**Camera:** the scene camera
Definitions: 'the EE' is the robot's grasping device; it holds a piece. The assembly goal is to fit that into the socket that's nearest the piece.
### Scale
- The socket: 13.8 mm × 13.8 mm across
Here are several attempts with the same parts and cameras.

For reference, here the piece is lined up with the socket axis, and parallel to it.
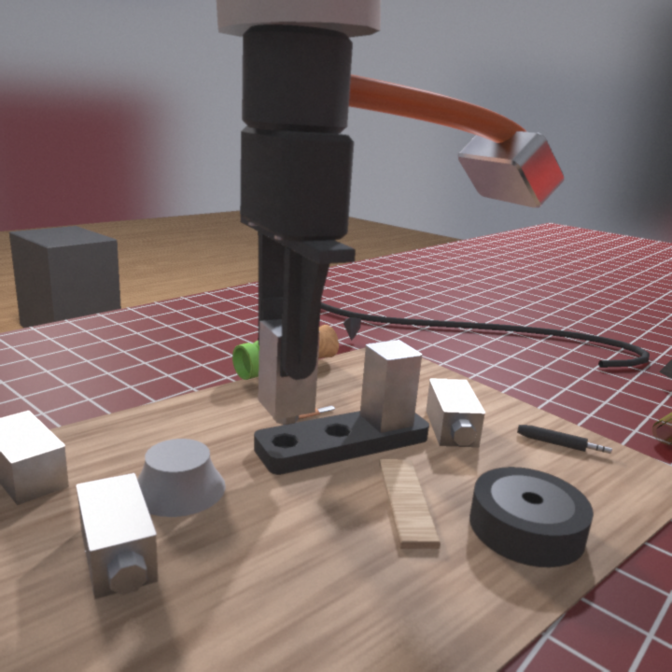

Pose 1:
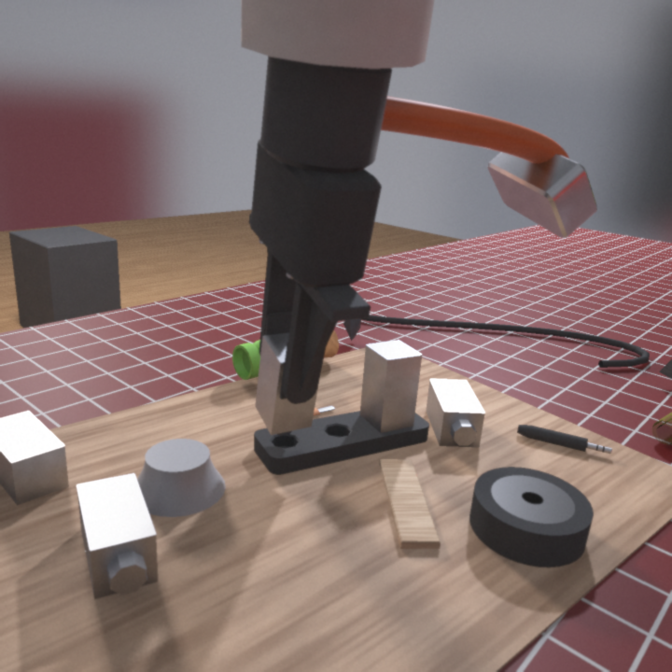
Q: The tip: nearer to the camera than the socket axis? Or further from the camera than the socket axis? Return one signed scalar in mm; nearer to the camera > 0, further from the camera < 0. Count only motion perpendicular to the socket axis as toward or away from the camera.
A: 0
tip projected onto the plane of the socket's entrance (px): [280, 440]

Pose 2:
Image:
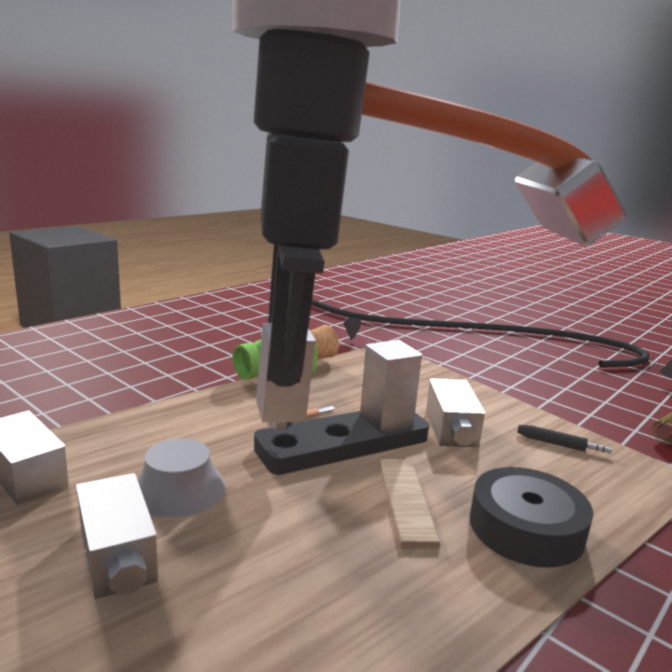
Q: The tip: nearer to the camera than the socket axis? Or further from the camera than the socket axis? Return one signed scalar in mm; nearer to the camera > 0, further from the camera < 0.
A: 2
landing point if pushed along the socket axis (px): [278, 442]

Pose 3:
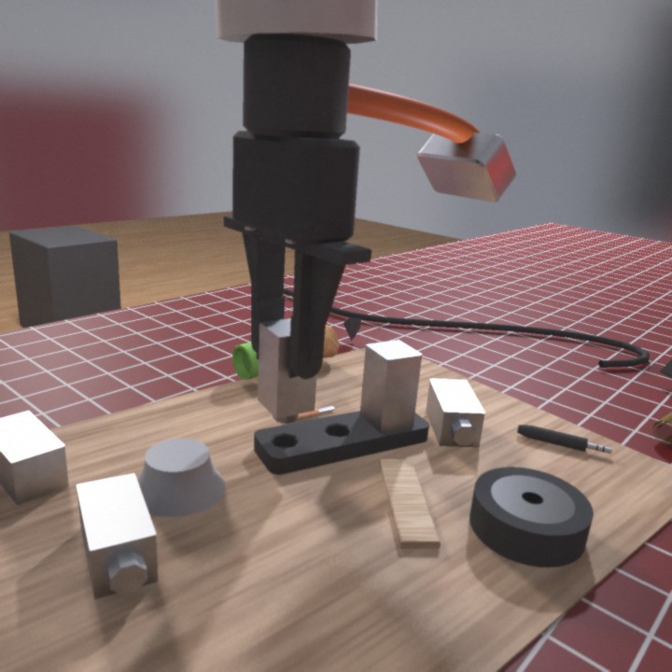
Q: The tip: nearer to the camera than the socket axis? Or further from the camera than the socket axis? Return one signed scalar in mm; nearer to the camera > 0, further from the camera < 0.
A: -6
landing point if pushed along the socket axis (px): [284, 435]

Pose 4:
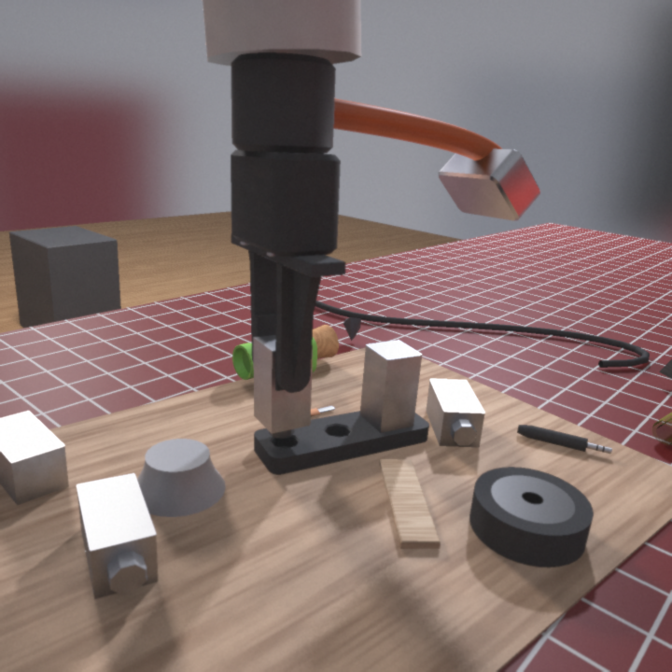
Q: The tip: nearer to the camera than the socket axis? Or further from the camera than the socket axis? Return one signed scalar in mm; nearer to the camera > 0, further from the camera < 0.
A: -3
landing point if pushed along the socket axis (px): [281, 438]

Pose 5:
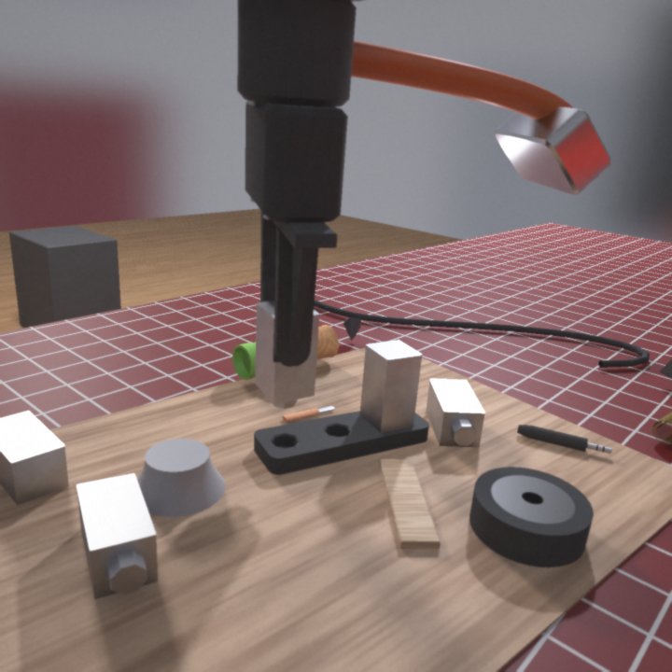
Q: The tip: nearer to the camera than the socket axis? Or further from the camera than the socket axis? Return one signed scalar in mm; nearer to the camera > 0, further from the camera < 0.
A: 4
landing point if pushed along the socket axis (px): [282, 444]

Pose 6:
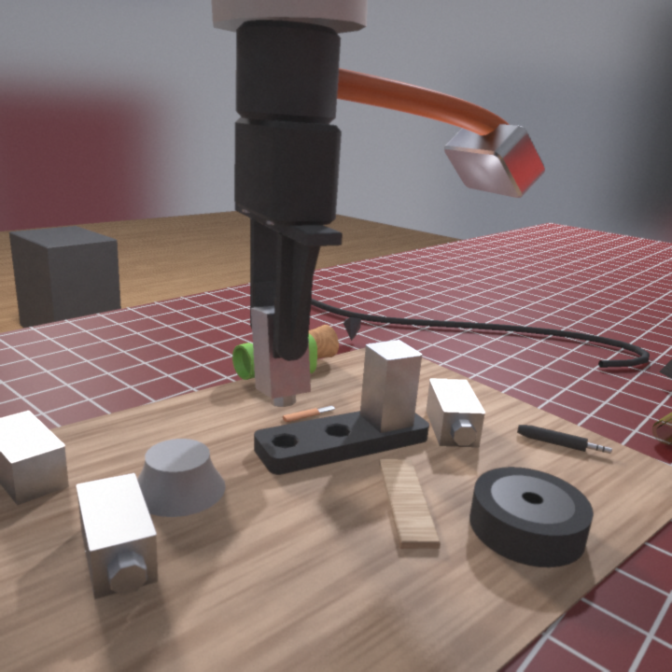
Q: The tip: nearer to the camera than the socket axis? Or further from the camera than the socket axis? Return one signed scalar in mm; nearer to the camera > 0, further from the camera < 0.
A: -11
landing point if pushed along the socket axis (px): [282, 430]
